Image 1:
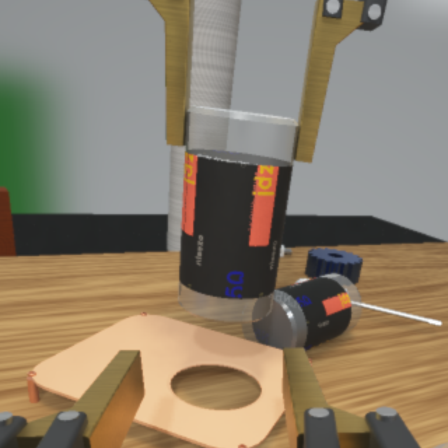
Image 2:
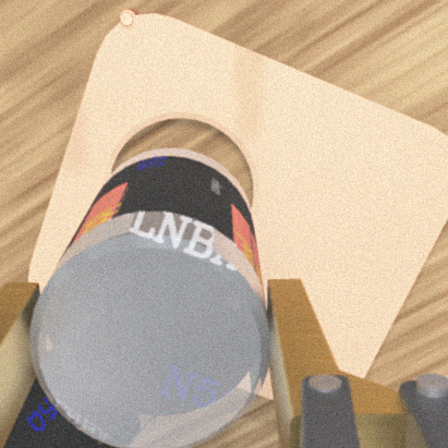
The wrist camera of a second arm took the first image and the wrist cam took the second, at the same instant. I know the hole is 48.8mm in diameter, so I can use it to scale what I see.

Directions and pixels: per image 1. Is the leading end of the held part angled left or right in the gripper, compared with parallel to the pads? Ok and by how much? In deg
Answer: 0.0 degrees

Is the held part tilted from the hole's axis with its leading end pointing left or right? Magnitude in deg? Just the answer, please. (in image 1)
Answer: 0.0 degrees

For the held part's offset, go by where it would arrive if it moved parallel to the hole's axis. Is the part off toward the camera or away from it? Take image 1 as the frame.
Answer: toward

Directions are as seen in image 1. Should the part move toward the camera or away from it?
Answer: away
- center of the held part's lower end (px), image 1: [225, 306]
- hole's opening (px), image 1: [216, 383]
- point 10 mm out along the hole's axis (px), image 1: [218, 367]
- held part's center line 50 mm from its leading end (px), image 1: [235, 200]
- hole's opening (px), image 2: [181, 192]
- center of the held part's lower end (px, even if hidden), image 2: [172, 227]
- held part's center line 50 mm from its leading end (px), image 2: [161, 289]
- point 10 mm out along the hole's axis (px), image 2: [180, 199]
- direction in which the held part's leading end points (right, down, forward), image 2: [0.00, -0.40, 0.92]
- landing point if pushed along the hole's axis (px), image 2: [179, 190]
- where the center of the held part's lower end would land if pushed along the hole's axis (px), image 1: [217, 384]
